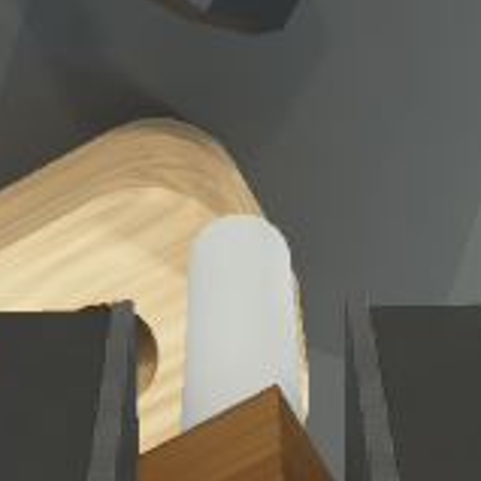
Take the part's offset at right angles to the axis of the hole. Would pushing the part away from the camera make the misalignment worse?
No

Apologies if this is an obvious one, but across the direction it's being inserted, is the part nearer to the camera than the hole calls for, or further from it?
nearer

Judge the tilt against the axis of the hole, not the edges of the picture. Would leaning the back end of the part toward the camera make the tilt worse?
No

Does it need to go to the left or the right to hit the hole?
left
